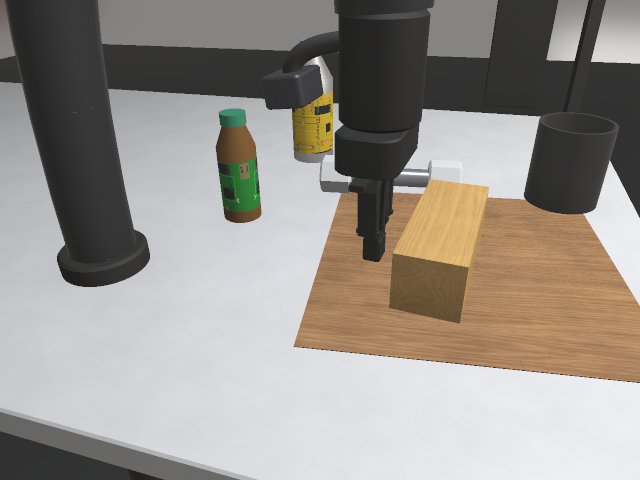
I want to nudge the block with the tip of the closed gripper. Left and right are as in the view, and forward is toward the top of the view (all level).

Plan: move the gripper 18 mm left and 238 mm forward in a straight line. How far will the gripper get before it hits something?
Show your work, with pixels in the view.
Path of the gripper's tip: [373, 255] to [342, 157]
Height above the table: 52 mm to 52 mm
Nothing is in the way.
Answer: All the way
